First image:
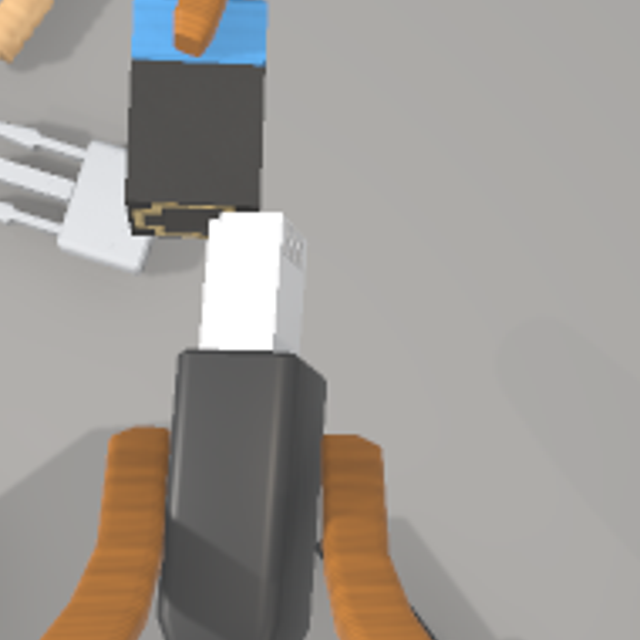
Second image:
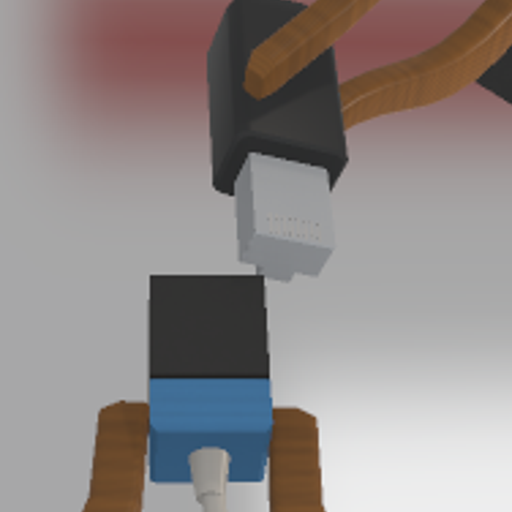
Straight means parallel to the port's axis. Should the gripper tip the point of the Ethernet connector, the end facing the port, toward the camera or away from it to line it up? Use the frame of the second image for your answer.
Away from it
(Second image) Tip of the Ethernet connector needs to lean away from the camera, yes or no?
Yes
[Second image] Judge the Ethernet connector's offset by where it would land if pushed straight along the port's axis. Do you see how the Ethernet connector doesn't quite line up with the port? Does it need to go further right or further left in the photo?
It needs to go further left.
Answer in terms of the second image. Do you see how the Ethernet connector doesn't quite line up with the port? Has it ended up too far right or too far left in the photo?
It's ended up too far right.
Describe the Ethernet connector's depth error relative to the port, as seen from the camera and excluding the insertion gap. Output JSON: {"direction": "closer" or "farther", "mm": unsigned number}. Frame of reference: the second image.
{"direction": "closer", "mm": 6.8}
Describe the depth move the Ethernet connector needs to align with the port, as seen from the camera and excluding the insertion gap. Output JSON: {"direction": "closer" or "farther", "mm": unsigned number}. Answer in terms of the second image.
{"direction": "farther", "mm": 6.8}
